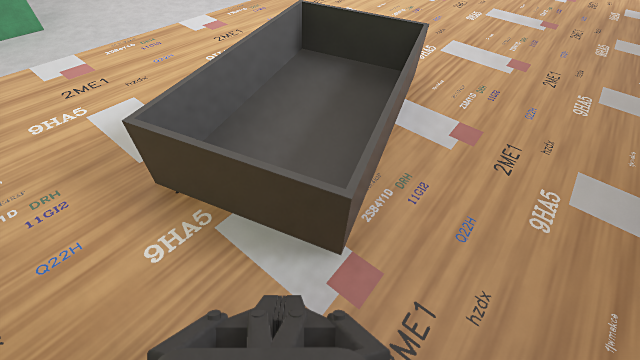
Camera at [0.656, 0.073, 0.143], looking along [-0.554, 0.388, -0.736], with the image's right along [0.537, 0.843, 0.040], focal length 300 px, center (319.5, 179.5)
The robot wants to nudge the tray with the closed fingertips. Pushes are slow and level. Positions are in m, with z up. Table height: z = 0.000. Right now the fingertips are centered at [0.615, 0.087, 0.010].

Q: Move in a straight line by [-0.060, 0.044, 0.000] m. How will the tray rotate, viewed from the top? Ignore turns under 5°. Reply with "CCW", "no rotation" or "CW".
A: no rotation

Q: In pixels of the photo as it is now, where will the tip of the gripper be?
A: [301, 185]

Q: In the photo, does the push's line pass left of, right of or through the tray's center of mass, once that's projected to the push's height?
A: Through it

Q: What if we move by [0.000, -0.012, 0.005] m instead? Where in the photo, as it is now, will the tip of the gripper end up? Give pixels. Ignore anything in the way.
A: [254, 330]
